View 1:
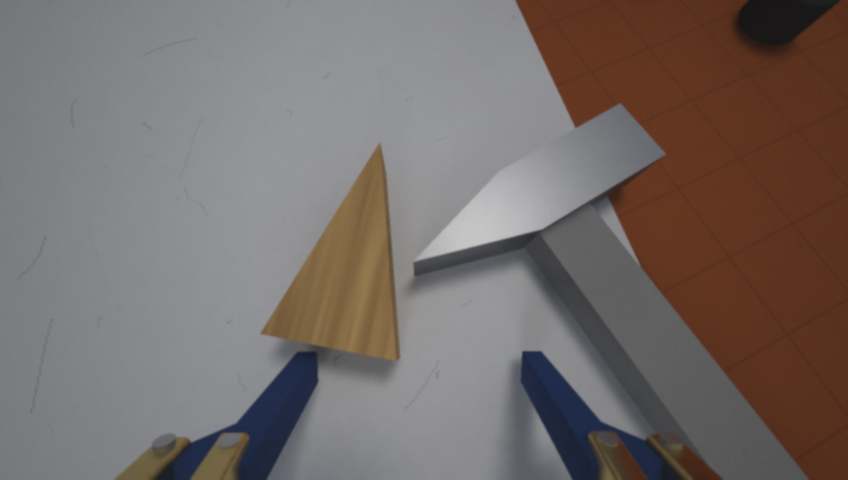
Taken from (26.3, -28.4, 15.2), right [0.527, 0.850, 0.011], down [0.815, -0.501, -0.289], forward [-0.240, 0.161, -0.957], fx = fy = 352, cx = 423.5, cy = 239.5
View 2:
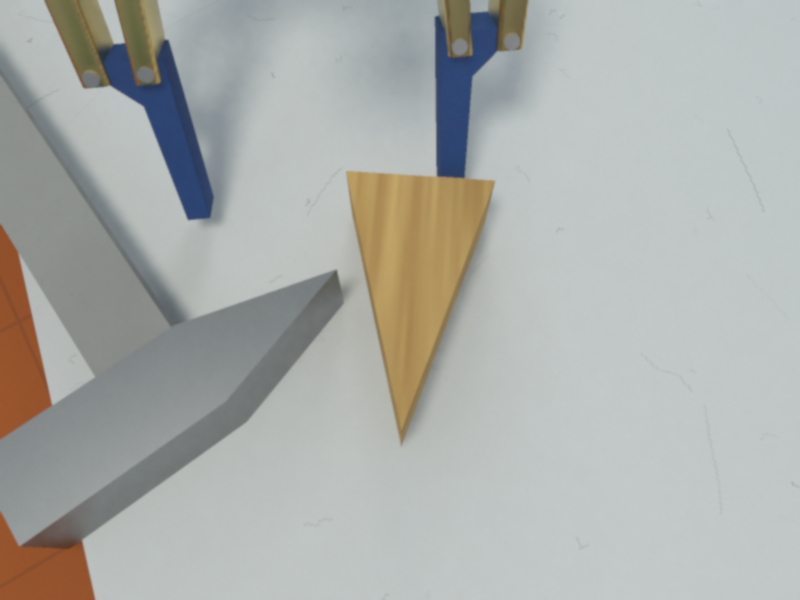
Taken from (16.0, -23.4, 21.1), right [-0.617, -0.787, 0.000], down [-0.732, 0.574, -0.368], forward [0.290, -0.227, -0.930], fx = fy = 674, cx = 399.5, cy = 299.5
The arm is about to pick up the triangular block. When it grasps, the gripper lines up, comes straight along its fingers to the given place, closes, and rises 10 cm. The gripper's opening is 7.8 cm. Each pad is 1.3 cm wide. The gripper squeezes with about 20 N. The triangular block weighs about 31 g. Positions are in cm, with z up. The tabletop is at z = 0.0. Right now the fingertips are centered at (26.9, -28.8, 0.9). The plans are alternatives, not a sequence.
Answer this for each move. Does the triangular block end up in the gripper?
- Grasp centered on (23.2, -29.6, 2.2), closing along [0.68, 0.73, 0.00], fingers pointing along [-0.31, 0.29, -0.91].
Yes
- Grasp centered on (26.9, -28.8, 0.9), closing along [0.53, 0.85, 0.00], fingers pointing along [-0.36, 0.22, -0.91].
No
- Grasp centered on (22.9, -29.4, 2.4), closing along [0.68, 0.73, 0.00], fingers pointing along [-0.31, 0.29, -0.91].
Yes
